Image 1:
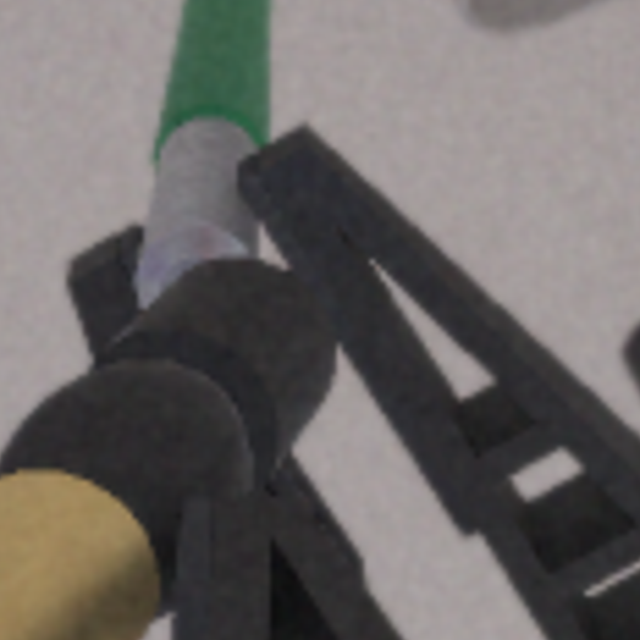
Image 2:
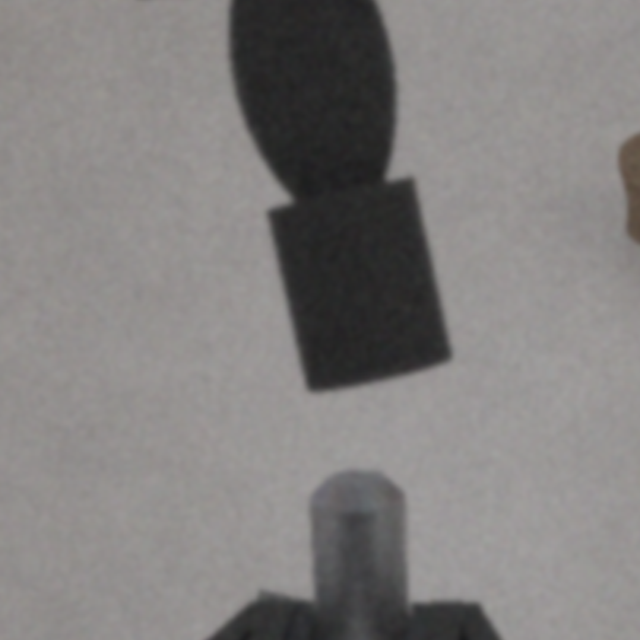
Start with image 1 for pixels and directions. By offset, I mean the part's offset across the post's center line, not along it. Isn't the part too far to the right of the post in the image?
Yes
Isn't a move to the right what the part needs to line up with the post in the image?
No
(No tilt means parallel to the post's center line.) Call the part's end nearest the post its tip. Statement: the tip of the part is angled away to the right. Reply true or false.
true
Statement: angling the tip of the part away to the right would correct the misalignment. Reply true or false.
false
